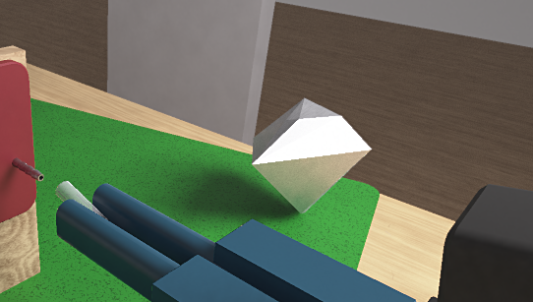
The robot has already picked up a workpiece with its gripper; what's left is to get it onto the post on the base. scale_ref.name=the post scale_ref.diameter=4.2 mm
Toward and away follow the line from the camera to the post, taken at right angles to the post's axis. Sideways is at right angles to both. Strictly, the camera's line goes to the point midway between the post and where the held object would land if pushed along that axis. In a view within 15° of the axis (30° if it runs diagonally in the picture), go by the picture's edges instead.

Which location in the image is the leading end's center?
(62, 187)
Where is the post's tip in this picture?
(41, 177)
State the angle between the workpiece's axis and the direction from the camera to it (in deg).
59 deg
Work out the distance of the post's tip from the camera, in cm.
23.6 cm
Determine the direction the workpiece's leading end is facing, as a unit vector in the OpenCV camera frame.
[-0.68, -0.59, 0.43]
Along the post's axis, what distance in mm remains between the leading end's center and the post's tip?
12.6 mm
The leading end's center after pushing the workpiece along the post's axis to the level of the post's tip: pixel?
(44, 177)
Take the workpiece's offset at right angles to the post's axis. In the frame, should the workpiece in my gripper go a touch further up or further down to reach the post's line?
down
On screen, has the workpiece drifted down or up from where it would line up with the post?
Up
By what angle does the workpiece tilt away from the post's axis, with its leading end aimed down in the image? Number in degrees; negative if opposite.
-11
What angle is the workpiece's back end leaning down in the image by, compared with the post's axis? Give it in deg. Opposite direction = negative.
11
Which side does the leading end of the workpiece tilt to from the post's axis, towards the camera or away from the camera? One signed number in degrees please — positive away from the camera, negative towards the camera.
-12
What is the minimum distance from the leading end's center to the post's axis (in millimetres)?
1.7 mm
